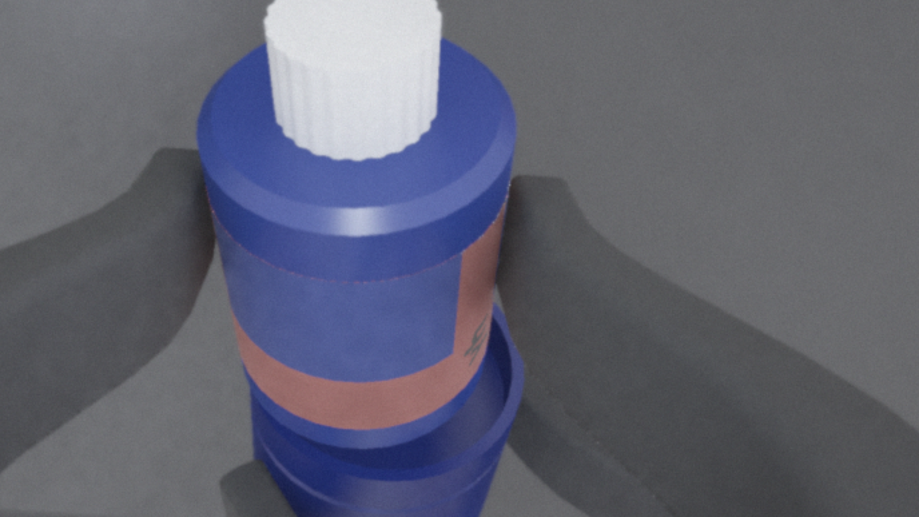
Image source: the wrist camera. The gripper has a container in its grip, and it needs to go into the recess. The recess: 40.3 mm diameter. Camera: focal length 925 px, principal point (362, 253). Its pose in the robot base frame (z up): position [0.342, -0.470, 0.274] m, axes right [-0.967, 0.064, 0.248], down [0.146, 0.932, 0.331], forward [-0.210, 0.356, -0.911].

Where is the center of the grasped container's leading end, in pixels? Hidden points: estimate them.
(363, 347)
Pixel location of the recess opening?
(386, 356)
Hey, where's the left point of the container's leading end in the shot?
(257, 339)
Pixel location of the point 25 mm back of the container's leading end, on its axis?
(360, 241)
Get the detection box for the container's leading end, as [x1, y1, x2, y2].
[255, 266, 471, 442]
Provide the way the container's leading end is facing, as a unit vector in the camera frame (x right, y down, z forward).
[0.02, 0.66, 0.75]
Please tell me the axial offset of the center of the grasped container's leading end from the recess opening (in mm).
3
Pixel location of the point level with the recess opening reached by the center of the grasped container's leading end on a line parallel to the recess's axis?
(362, 358)
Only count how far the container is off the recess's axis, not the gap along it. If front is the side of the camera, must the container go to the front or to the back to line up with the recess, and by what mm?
To the back, 1 mm.
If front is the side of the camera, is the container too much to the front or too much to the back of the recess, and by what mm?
Too much to the front, 1 mm.
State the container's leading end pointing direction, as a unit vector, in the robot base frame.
[-0.08, 0.88, -0.46]
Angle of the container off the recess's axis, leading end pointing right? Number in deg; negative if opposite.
4.6
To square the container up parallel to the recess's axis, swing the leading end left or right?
left
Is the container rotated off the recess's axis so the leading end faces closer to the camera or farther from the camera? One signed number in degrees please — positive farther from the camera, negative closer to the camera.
0.8
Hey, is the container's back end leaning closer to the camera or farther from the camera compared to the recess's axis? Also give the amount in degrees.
0.8° closer
